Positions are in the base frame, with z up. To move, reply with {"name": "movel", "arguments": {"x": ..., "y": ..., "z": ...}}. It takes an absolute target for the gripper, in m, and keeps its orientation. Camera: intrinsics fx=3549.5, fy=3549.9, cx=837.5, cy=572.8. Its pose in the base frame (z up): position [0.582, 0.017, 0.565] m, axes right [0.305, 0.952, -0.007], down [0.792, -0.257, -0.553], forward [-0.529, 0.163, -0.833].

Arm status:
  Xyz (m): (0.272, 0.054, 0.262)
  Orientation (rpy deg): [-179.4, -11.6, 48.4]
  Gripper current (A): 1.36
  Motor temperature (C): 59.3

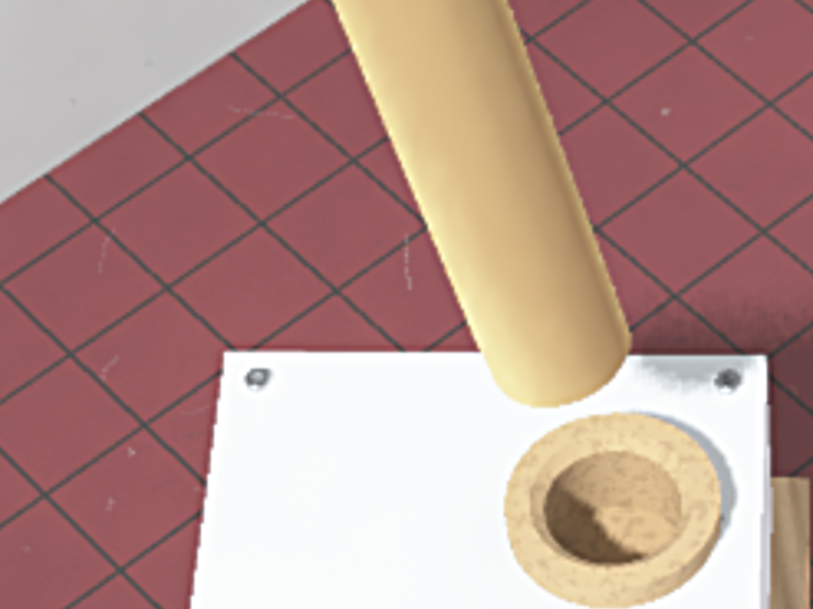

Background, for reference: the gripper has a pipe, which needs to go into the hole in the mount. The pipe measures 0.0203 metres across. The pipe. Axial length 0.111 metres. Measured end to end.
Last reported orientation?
[-179.4, -11.6, 48.4]
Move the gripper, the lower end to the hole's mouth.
{"name": "movel", "arguments": {"x": 0.275, "y": 0.059, "z": 0.228}}
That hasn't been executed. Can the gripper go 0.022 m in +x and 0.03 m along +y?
{"name": "movel", "arguments": {"x": 0.294, "y": 0.084, "z": 0.262}}
